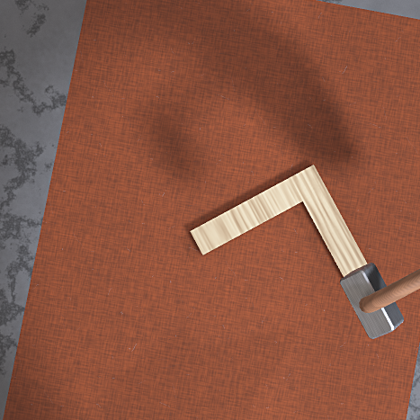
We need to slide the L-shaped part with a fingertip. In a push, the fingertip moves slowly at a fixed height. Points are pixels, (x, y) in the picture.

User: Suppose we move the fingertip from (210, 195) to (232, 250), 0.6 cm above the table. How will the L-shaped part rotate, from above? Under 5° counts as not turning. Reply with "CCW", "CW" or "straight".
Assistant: CCW
